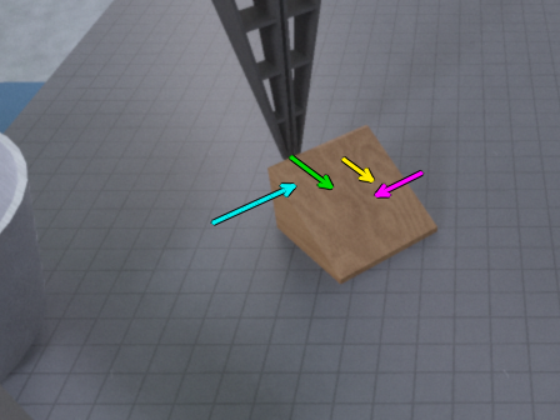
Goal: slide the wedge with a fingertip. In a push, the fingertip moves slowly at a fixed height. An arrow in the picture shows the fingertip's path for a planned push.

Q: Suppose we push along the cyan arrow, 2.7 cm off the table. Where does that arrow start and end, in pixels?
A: From (213, 222) to (293, 186)

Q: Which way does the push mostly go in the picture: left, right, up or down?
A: right

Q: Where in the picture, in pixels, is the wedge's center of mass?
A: (345, 202)

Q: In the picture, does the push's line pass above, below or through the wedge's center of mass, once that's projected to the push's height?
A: Above it

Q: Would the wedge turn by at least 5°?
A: Yes
